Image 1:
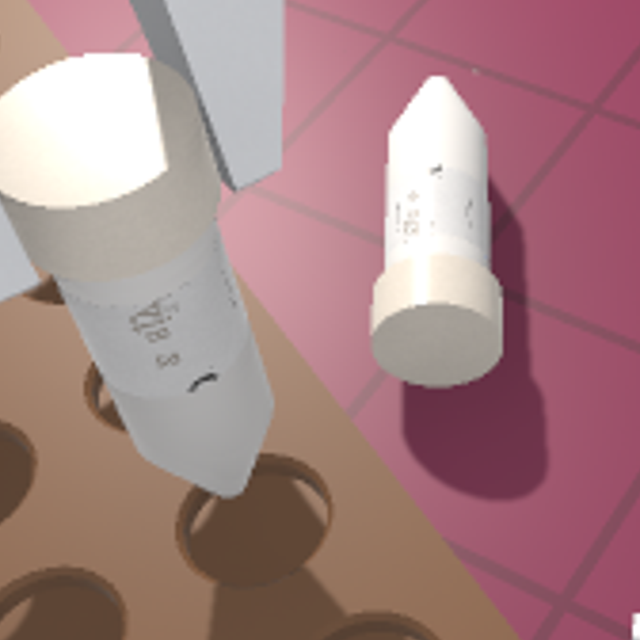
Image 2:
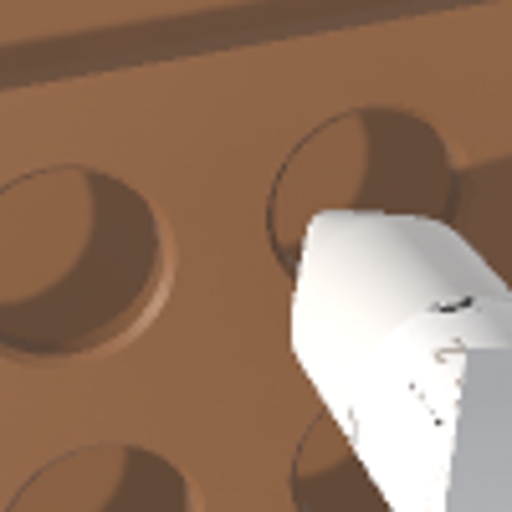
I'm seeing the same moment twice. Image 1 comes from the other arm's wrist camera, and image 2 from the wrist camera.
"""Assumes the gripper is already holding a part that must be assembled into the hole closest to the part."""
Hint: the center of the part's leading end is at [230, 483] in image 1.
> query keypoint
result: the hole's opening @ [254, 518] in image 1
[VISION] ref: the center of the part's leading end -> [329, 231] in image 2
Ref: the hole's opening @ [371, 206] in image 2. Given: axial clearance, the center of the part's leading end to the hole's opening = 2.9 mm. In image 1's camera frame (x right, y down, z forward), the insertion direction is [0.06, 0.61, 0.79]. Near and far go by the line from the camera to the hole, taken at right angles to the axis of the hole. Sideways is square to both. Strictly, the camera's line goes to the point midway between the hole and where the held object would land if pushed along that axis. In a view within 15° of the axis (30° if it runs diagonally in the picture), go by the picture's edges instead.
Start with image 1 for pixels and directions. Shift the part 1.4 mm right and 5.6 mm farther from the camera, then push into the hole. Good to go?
Not yet. That move goes the wrong way. Shift the part 1.4 mm right and 5.6 mm closer to the camera. Then push it straight in.
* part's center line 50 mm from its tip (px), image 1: [141, 260]
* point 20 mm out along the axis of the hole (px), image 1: [224, 441]
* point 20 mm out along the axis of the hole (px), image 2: [437, 288]
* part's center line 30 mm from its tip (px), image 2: [433, 368]
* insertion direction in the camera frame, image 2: [-0.30, -0.39, 0.87]
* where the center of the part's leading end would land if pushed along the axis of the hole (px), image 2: [321, 219]
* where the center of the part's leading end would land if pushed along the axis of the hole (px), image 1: [234, 493]
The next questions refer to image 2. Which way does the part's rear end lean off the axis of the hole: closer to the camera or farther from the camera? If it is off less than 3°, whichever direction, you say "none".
none
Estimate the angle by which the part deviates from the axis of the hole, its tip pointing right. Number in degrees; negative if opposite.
-1
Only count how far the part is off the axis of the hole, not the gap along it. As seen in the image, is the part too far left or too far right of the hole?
Too far left
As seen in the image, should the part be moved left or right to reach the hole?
Right
